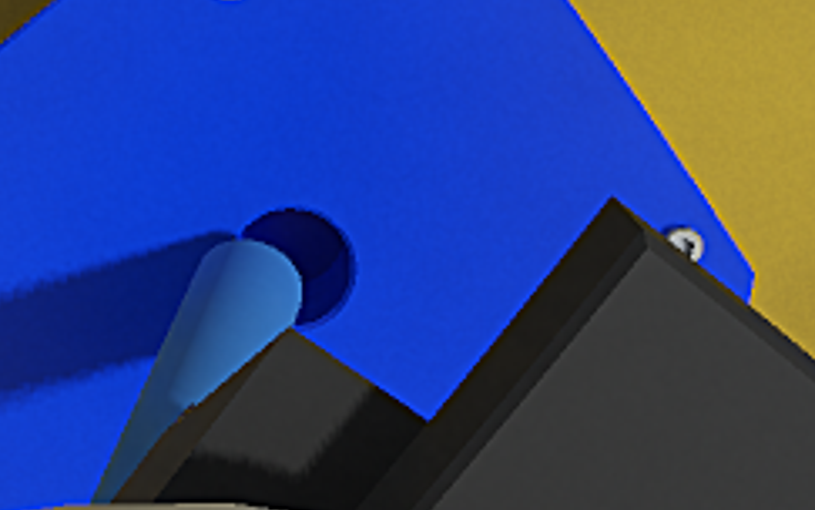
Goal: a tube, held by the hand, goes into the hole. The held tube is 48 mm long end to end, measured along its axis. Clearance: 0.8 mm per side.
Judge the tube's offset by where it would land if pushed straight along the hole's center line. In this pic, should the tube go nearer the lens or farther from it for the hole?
Nearer

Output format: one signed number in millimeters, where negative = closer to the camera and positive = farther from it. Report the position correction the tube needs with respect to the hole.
-1.3

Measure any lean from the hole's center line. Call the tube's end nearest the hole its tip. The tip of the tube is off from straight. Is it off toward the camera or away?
toward

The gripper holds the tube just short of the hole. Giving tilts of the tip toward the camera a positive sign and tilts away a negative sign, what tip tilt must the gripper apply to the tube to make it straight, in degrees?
-17°

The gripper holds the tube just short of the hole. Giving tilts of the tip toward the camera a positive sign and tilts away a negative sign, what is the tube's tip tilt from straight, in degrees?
+17°

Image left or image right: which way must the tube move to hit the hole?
Image right

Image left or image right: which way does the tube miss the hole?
Image left

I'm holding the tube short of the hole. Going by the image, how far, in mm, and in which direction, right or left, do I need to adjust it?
4.5 mm, right

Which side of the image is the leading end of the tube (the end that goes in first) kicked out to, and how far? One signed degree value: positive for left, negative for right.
-12°
